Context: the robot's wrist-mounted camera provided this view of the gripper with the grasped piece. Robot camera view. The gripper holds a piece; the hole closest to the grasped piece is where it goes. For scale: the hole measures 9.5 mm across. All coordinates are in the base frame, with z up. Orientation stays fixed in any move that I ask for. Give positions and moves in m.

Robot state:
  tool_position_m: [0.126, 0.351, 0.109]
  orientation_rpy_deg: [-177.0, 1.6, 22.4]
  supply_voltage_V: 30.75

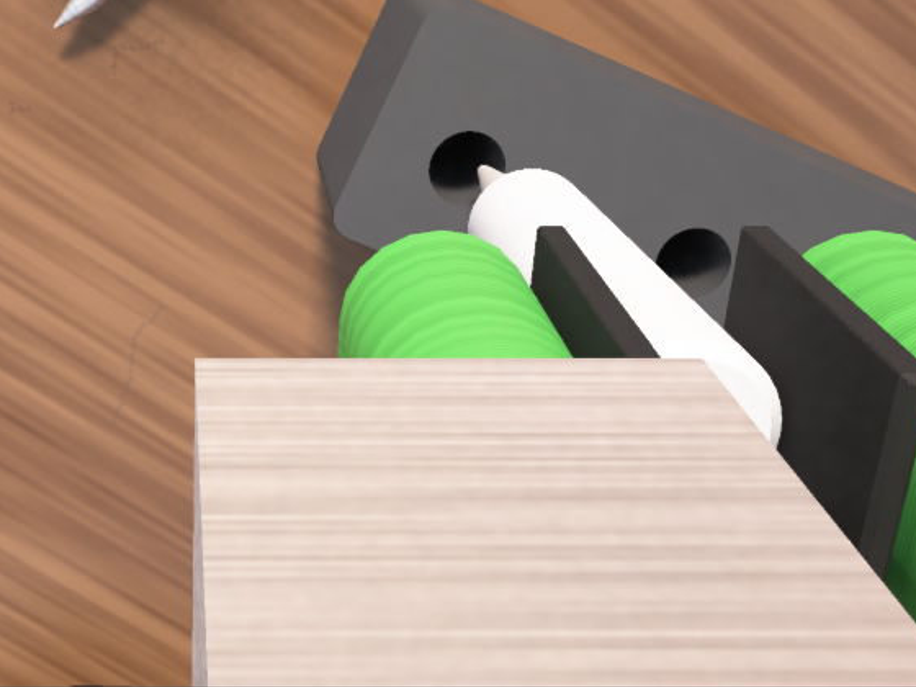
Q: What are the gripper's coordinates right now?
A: [0.126, 0.351, 0.109]
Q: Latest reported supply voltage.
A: 30.75 V
